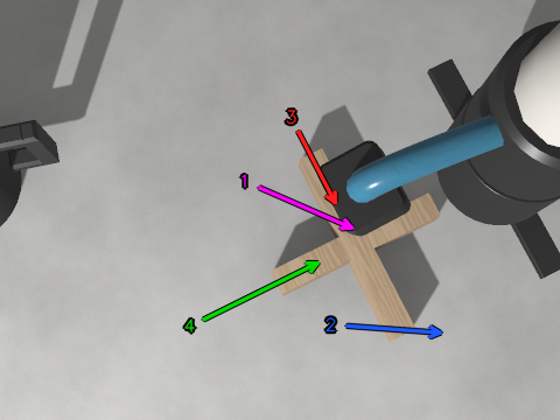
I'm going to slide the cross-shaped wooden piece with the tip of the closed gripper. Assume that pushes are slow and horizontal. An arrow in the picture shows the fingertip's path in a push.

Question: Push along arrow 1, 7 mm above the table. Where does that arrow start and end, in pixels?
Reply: From [259, 187] to [351, 227]

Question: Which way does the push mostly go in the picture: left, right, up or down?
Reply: right

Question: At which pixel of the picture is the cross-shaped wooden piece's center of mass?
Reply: [355, 244]

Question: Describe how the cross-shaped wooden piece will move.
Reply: It slides, and turns clockwise by about 10° (seen from above).
